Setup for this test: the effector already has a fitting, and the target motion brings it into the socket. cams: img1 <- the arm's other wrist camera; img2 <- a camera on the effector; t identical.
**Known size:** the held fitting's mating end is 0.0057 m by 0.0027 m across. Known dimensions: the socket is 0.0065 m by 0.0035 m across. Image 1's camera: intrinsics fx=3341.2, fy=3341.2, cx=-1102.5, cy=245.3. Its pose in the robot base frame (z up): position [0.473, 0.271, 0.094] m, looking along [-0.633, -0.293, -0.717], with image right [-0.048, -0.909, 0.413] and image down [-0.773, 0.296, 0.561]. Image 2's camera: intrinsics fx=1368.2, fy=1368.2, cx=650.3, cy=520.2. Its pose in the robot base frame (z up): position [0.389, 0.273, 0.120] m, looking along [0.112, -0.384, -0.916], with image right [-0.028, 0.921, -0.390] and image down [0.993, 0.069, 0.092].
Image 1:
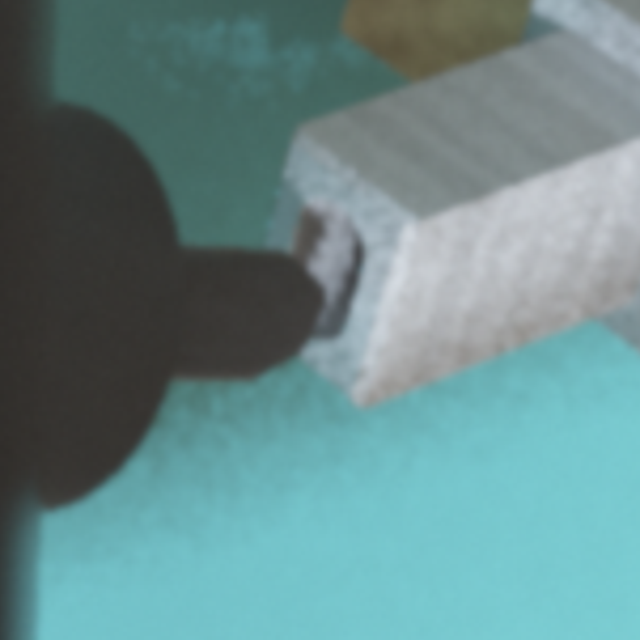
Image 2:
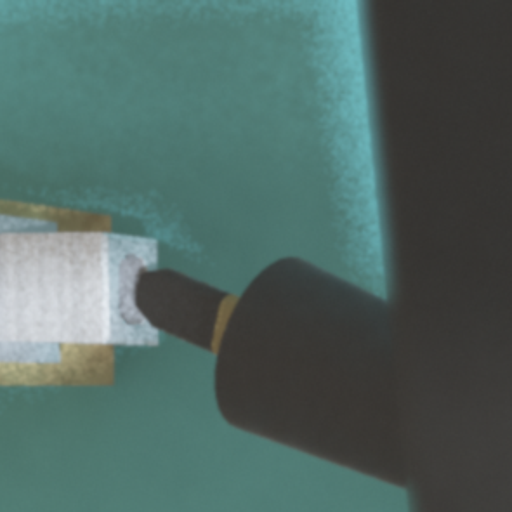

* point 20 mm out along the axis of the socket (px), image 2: (313, 291)

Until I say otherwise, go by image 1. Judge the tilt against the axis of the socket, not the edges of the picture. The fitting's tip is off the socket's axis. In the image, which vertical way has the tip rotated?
Down

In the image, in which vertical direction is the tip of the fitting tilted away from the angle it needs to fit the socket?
Down
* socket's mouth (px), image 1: (322, 271)
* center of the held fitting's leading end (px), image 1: (301, 316)

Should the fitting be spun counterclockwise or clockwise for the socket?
Clockwise

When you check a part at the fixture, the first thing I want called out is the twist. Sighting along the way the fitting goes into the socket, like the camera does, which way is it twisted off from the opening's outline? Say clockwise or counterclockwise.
counterclockwise
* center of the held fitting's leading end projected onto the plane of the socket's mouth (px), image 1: (354, 296)
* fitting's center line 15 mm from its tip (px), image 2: (281, 348)

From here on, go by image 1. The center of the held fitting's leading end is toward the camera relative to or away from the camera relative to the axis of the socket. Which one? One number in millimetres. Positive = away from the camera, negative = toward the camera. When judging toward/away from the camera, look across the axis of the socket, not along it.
-1.2

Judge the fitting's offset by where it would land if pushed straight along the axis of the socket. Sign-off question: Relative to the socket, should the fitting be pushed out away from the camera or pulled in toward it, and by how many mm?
Out away from the camera, 1.2 mm
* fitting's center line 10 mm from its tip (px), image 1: (109, 310)
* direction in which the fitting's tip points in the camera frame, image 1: [0.91, 0.03, 0.41]
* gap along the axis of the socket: 2.7 mm
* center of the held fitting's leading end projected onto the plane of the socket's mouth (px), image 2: (119, 289)

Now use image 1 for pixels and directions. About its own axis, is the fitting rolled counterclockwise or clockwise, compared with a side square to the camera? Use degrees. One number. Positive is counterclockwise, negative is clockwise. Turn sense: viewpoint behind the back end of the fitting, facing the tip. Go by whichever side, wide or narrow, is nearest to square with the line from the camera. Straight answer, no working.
-28
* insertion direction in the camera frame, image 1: [0.91, -0.30, 0.29]
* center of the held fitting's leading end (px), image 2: (142, 289)
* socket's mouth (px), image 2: (133, 290)

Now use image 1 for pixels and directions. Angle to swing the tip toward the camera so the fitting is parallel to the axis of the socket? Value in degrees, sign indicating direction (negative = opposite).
+12

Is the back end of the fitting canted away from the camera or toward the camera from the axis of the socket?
toward

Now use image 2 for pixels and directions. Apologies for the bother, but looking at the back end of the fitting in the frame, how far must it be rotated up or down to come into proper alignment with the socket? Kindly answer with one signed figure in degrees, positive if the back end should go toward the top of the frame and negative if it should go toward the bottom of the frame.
+20°

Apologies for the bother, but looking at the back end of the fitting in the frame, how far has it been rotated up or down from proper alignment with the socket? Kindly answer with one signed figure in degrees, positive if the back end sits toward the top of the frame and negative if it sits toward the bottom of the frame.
-20°
